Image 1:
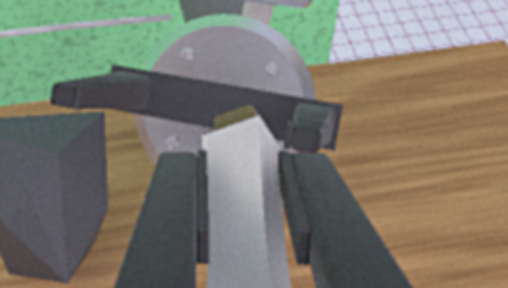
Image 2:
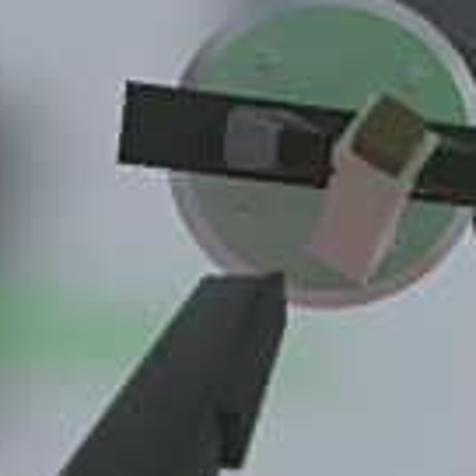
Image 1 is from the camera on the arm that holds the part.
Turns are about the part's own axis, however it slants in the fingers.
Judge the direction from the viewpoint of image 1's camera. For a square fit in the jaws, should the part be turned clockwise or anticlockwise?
Clockwise
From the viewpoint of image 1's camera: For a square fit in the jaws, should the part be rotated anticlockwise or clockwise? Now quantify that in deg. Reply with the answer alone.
27.2° clockwise
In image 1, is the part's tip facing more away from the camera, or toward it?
Away
